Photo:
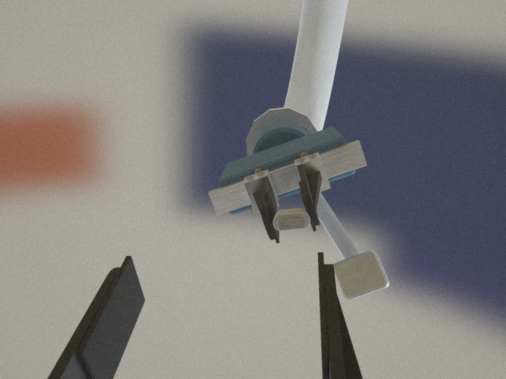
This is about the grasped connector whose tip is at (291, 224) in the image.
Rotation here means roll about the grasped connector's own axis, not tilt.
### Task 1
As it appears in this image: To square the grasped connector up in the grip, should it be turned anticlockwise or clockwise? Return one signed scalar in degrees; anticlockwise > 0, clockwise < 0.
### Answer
13
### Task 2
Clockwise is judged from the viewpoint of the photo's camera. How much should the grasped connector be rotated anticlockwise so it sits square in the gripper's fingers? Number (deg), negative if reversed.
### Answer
13
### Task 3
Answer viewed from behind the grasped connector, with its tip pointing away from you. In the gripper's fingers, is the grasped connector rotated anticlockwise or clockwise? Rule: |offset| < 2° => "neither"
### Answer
Anticlockwise
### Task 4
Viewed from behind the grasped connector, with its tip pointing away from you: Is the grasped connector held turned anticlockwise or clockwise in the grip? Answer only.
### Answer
Anticlockwise
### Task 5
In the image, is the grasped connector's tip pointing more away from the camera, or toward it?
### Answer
Toward
